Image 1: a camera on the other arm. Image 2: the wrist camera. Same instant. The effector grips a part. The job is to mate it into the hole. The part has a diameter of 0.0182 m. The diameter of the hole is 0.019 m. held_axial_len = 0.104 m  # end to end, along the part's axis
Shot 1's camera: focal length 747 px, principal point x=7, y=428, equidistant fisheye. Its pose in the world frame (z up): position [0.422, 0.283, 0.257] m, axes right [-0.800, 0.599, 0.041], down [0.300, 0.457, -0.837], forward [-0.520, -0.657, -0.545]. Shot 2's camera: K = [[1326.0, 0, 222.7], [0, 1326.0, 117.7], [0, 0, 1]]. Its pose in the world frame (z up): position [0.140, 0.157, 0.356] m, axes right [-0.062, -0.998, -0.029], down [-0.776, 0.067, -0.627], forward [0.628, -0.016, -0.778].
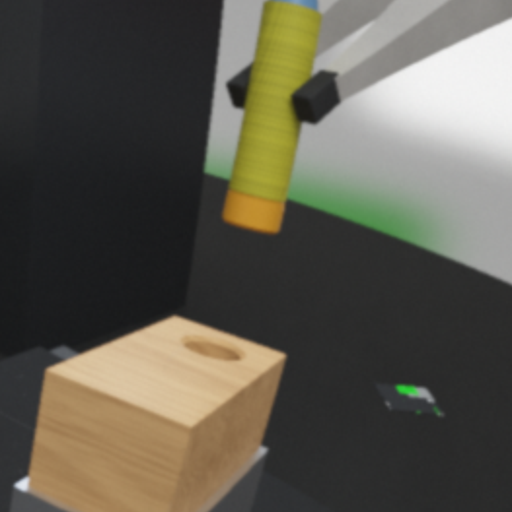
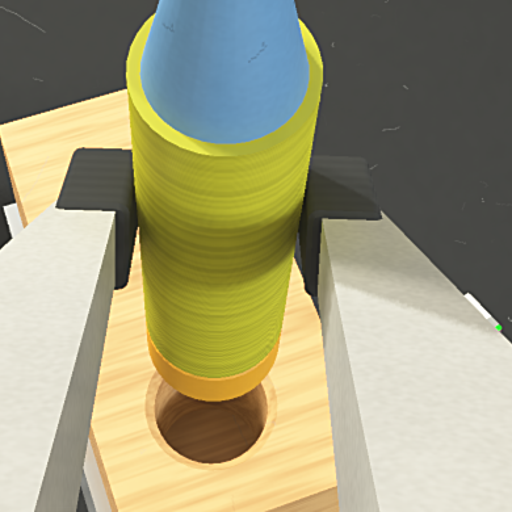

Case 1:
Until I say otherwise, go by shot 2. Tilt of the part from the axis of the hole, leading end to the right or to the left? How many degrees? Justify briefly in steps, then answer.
Leading end at x=213, y=339
50 mm back along its center line: x=220, y=170
If it were straight, that would be at x=219, y=162
The difference has a component of 1.6 px to the right
At about 9.48 px/mm, that's 1.6 / 9.48 = 0.2 mm
Its tail end leans asin(0.2 / 50) = 0° that way
Answer: 0 deg

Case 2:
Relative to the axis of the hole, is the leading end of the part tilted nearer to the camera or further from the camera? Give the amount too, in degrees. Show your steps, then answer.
If it were straight, the part would be seen about 22° from end-on
It's seen about 21° from end-on
Its tail end leans 22 - 21 = 1° nearer to the camera, so its leading end points further from the camera
Answer: further, 1 deg

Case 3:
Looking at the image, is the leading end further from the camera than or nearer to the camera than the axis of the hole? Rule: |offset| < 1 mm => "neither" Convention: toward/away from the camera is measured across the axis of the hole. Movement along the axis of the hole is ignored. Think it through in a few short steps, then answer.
Shot 2: leading end at x=213, y=339, hole at x=211, y=404
Shot 1: leading end at x=250, y=226, hole at x=213, y=347
Let g be the gap along the axis, d the offset away from shot 2's camera, and s the offset to the right in shot 2
s ≈ 0.0 mm
In shot 2 it looks 8.8 mm out along the axis: 0.33 g + 0.95 d = 8.8
In shot 1 it looks 39.6 mm out along the axis: 0.96 g - 0.23 d + 0.18 s = 39.6
Solving: g = 40.1 mm, d = -4.7 mm
Answer: nearer
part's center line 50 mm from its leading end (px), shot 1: x=282, y=70
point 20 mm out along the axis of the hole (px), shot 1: x=227, y=288
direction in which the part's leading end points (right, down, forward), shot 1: [-0.14, 0.89, 0.43]
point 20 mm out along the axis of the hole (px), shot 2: x=212, y=361
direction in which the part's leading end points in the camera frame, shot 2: [-0.02, 0.50, 0.87]
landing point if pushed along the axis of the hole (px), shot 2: x=210, y=431
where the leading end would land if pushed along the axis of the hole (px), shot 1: x=222, y=346
